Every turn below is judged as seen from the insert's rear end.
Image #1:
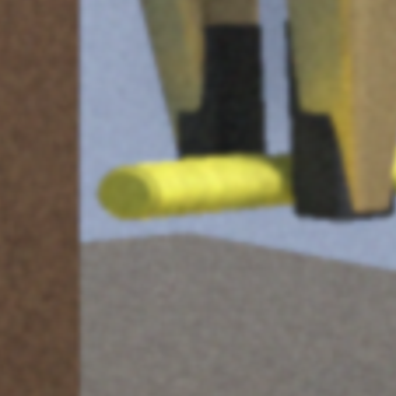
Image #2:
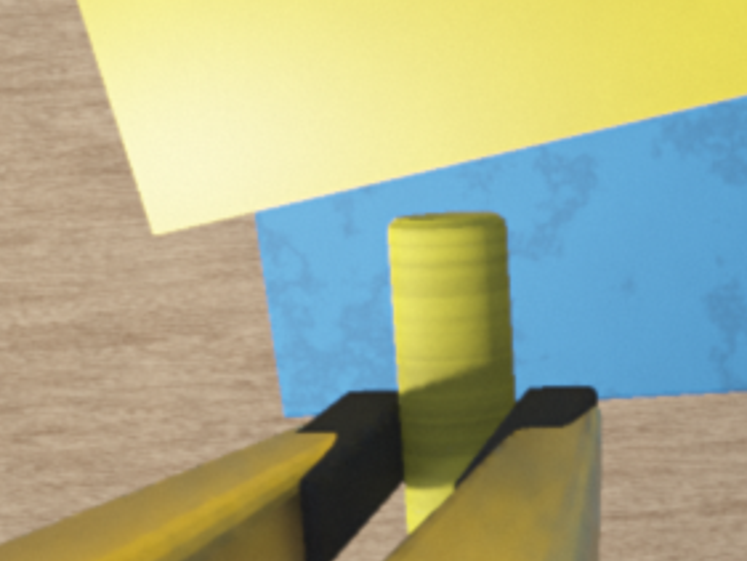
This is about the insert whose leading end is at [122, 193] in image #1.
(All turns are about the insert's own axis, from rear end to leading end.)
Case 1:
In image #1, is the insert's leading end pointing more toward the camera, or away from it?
Toward
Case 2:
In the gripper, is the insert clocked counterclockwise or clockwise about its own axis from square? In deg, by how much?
Clockwise, 6 degrees
